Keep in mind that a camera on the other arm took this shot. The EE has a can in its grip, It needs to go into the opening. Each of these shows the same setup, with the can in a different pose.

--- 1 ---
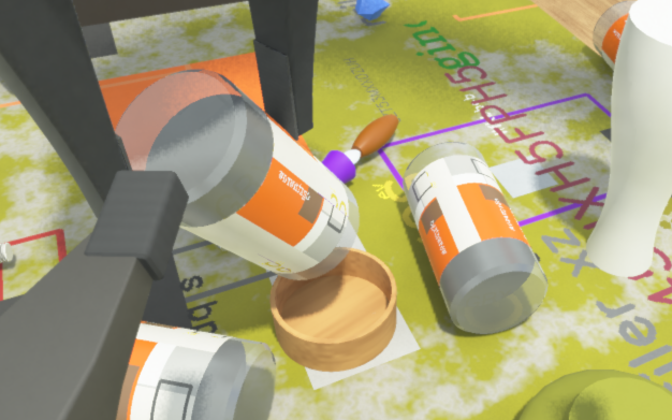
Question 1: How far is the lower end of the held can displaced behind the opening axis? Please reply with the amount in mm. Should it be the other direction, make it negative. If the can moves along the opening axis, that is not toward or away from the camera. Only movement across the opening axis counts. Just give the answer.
7.3

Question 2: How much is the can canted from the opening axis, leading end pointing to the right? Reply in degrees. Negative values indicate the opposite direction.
22.8

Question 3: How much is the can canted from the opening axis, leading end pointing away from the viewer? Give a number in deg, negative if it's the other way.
23.8
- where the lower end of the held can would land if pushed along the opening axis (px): (316, 279)

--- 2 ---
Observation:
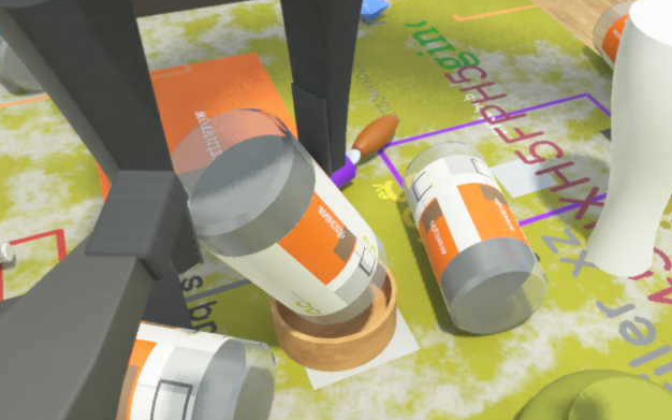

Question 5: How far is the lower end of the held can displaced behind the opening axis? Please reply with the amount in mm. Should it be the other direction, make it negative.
-2.7

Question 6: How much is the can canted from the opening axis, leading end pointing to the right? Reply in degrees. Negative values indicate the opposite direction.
20.7

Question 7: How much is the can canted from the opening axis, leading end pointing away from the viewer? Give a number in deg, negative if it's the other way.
16.1
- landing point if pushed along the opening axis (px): (339, 295)

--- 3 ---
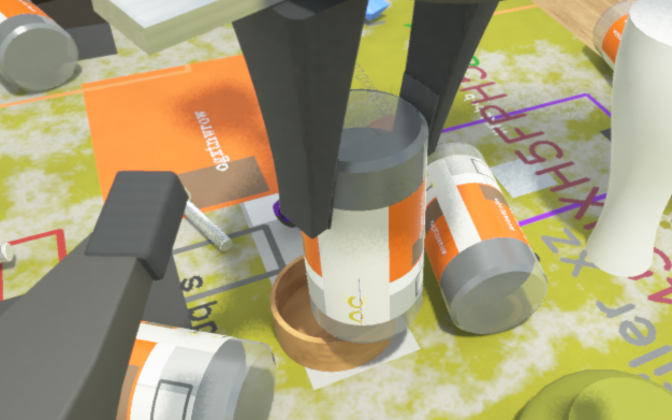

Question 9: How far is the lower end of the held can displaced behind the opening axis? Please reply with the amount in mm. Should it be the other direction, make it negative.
-13.1

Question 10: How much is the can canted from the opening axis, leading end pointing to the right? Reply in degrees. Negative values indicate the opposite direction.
0.0

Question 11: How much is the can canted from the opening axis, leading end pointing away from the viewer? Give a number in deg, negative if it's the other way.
-0.1
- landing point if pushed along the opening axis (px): (367, 315)

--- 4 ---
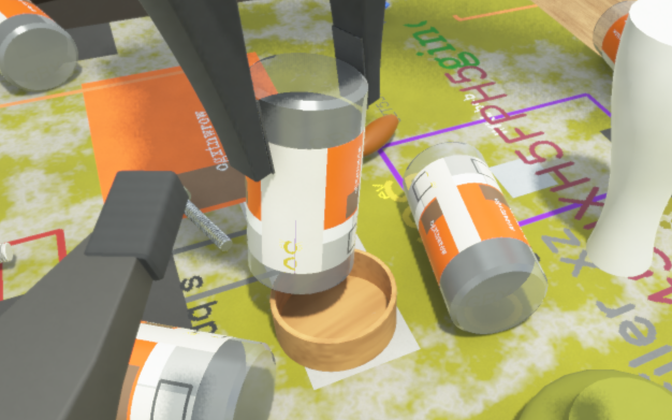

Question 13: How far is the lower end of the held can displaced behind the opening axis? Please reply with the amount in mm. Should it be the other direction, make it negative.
12.4

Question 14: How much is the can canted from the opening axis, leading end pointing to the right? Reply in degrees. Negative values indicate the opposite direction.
-6.9

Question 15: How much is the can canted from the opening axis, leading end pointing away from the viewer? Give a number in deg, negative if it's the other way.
-5.9
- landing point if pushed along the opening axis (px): (303, 271)

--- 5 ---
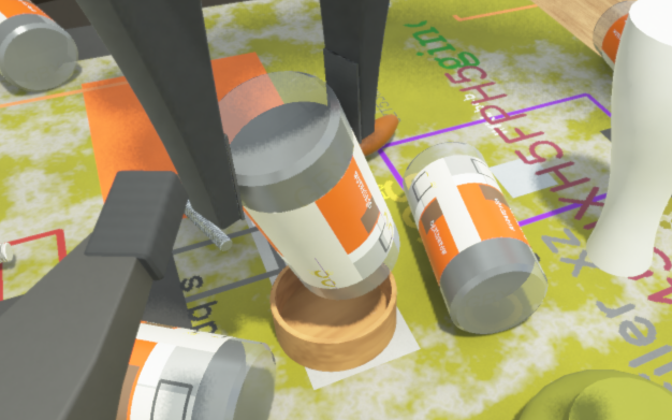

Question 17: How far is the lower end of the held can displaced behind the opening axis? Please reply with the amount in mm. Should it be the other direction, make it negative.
3.6

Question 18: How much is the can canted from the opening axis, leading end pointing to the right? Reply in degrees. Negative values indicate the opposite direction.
14.5

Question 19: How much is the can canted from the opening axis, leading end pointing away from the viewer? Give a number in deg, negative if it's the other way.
14.1
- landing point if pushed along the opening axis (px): (350, 282)

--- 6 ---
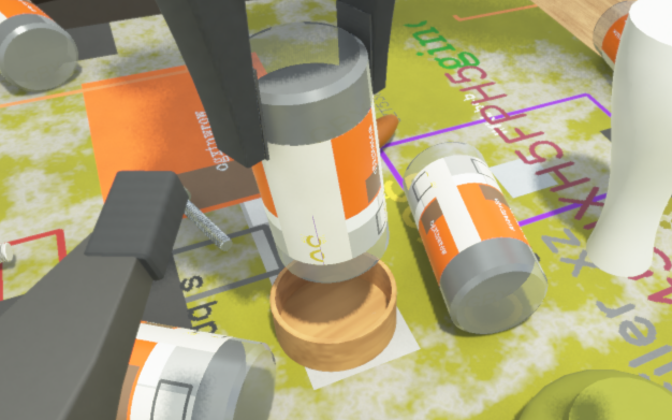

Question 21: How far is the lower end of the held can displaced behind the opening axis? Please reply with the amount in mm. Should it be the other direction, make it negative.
1.9

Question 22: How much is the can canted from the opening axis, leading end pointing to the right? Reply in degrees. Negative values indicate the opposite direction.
4.4

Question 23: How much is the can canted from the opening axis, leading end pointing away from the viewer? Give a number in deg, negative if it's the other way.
2.8
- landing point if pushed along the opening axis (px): (338, 286)

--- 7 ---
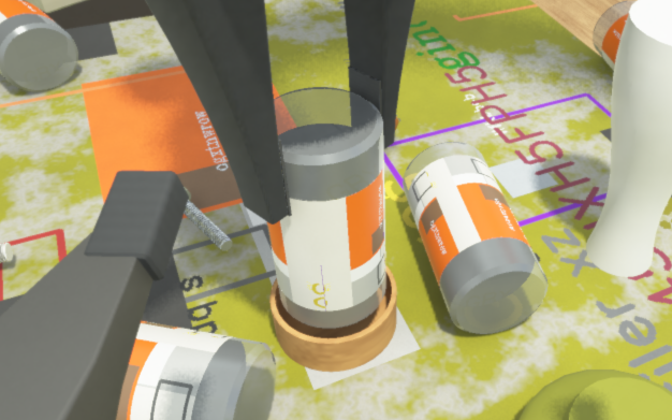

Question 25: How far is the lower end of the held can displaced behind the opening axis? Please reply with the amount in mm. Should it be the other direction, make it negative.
0.0

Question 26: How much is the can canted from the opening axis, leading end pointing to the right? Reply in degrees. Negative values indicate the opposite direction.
0.0

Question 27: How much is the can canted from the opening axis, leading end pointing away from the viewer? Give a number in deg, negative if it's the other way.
0.0
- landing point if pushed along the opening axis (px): (334, 291)

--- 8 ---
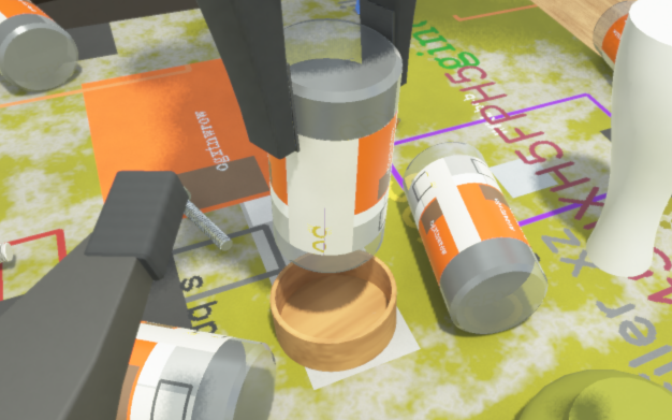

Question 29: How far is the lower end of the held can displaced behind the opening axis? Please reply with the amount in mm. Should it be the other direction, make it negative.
8.2

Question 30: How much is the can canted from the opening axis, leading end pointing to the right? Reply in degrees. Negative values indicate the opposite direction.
-4.2

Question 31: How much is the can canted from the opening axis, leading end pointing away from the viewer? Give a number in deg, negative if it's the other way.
5.2
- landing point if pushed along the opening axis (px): (333, 275)
